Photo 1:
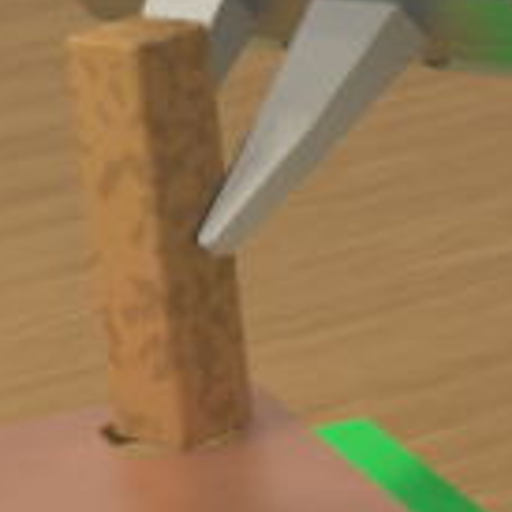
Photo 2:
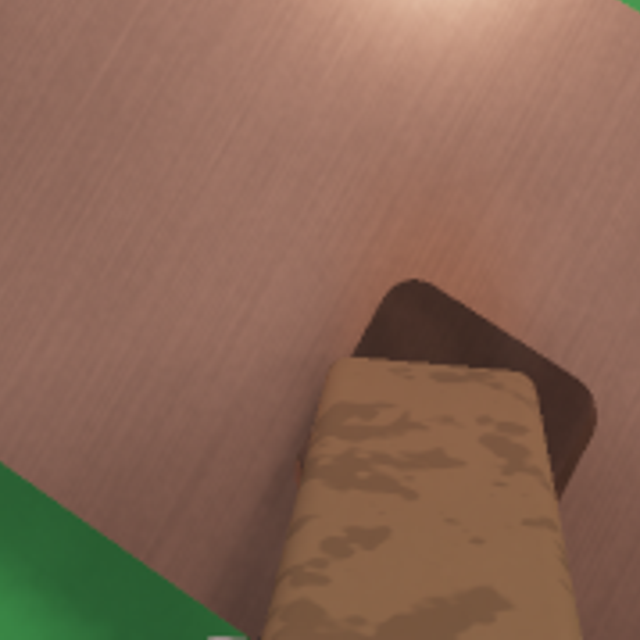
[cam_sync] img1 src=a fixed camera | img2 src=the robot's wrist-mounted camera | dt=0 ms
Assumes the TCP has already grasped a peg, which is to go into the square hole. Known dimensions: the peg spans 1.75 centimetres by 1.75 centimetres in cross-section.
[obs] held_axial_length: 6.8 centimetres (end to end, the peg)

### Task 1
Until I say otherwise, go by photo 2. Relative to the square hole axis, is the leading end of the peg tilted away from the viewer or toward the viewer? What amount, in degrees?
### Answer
0°

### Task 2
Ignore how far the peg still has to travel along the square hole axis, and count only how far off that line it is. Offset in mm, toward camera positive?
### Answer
-2.6 mm

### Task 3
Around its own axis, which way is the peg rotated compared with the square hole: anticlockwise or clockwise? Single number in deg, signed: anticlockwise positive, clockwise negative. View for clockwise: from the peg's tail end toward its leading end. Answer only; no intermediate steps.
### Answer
27

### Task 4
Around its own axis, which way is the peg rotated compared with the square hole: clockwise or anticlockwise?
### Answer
anticlockwise

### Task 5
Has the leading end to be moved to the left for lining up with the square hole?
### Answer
no

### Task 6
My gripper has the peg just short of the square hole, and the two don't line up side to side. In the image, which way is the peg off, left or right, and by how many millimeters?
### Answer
Left, 1.5 mm
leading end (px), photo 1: (185, 427)
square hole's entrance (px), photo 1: (168, 432)
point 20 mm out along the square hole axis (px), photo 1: (153, 318)
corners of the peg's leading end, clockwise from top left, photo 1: (116, 435), (185, 405), (254, 420), (184, 451)
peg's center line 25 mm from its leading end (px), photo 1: (167, 284)
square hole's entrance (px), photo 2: (445, 442)
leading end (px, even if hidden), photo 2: (426, 477)
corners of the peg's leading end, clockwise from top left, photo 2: (333, 360), (530, 378), (523, 599), (320, 579)
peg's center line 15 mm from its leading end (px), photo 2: (424, 555)
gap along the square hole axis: 0.2 mm
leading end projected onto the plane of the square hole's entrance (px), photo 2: (426, 477)
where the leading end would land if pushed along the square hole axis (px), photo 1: (185, 428)
